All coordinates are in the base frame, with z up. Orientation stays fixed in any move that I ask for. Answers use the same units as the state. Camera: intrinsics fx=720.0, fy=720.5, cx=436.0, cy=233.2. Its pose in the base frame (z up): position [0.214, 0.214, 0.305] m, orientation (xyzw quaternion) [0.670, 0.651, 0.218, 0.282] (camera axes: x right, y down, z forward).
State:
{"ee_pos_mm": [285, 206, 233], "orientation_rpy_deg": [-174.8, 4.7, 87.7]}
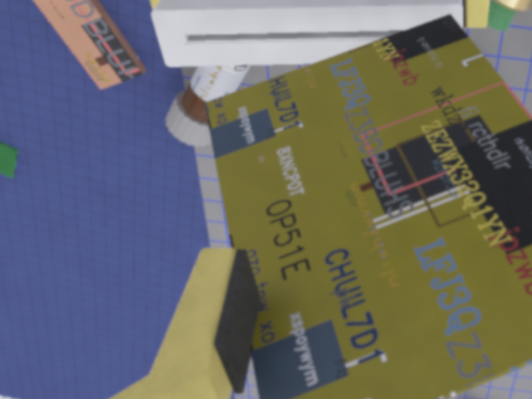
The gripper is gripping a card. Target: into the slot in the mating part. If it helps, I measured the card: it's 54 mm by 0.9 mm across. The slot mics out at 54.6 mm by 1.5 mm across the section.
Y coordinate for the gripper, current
206
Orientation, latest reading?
[-174.8, 4.7, 87.7]
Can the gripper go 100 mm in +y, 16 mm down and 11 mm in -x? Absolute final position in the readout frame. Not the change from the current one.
[274, 306, 217]
